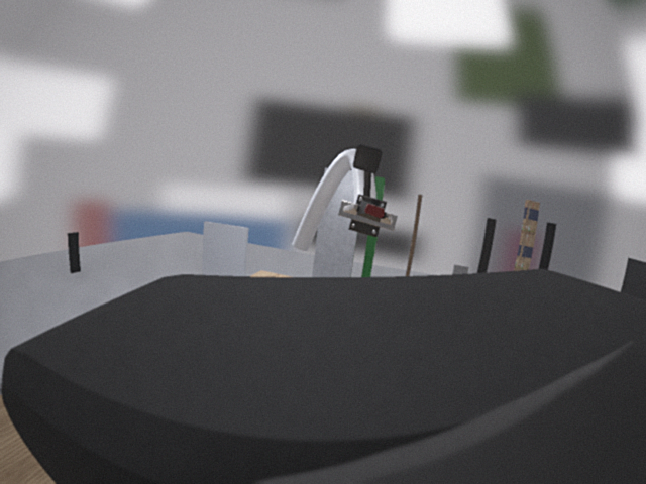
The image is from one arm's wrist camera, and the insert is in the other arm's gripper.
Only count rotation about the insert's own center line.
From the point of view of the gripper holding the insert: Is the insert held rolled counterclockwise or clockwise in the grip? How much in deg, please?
4° counterclockwise
